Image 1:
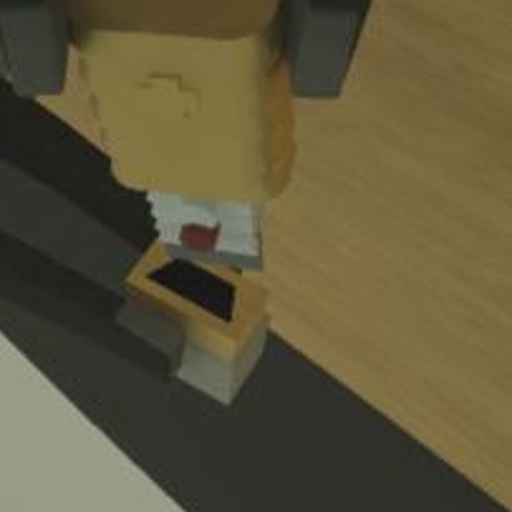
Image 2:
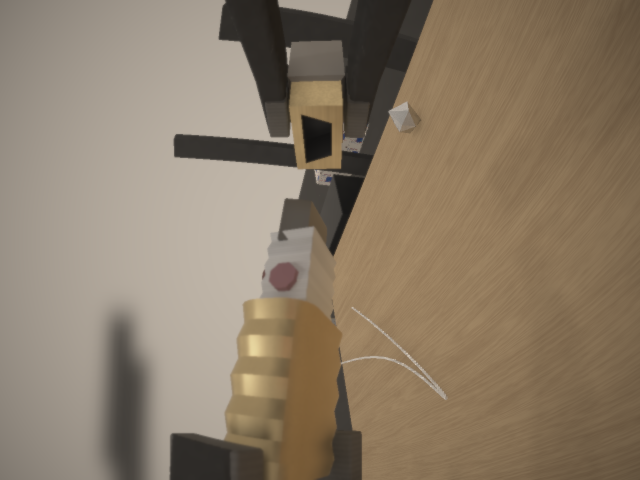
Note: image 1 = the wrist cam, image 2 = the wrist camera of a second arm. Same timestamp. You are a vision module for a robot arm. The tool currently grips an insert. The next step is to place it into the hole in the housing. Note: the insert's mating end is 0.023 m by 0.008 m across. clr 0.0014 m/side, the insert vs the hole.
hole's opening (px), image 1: (197,285)
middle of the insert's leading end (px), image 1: (219,250)
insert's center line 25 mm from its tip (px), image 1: (209,191)
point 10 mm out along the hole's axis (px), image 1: (198,266)
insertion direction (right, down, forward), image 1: [-0.01, 0.40, 0.92]
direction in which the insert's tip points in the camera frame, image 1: [0.13, 0.39, 0.91]
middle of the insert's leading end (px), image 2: (309,216)
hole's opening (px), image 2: (317,140)
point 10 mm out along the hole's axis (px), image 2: (317,160)
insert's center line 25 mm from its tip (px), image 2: (301,281)
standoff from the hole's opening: 28.8 mm
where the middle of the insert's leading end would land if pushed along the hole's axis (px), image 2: (310,153)
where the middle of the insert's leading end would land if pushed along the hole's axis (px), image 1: (214,306)
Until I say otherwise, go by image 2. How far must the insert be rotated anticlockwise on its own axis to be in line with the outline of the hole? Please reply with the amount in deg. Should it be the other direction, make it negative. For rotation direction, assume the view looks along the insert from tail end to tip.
-18
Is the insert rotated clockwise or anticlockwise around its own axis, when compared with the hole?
anticlockwise
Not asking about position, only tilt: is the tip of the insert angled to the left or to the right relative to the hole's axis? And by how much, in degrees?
5° right
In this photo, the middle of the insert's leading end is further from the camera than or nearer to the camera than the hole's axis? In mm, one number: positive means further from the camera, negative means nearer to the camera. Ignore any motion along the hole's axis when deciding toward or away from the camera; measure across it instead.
7.3
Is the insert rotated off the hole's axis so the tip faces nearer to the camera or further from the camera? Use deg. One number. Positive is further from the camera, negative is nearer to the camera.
6
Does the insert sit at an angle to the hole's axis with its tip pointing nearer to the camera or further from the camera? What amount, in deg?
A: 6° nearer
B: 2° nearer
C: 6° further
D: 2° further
C
